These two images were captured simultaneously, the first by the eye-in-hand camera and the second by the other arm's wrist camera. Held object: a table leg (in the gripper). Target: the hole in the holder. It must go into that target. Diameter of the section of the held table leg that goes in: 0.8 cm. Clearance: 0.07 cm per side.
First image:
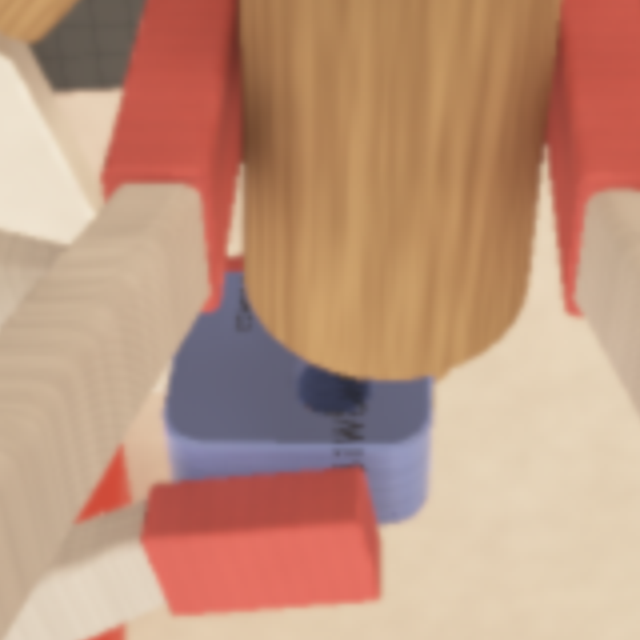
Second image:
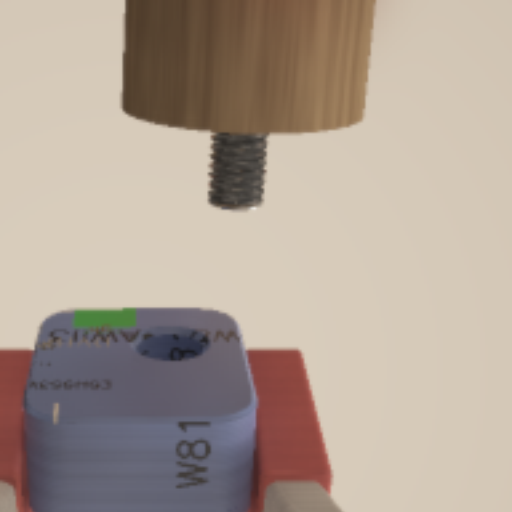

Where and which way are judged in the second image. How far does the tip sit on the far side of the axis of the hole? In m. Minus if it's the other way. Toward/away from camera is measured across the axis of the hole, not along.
0.007
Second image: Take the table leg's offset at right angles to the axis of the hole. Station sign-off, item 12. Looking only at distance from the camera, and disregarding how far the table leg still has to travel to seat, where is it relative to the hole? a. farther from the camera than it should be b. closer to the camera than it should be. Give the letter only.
a
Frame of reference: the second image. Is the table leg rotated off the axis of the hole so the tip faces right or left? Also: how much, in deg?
left, 1°
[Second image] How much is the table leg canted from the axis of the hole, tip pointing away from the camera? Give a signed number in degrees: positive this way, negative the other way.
-2
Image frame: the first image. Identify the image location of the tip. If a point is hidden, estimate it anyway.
(383, 338)
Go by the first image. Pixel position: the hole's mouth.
(334, 379)
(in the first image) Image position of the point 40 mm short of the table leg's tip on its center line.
(396, 72)
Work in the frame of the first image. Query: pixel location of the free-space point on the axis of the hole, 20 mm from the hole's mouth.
(331, 270)
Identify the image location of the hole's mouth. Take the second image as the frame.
(170, 342)
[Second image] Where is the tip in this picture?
(235, 203)
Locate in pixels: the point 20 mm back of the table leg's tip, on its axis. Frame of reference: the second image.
(245, 51)
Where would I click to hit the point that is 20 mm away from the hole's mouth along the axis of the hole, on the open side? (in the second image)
(172, 205)
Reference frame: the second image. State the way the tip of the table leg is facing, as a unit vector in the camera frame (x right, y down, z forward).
[-0.02, 0.90, 0.43]
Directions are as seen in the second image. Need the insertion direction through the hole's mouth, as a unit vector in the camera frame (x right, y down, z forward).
[0.01, 0.89, 0.46]
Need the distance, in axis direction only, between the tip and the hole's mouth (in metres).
0.018 m
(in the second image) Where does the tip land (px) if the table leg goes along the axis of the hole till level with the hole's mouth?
(229, 323)
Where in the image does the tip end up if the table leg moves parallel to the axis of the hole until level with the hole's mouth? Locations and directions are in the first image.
(382, 437)
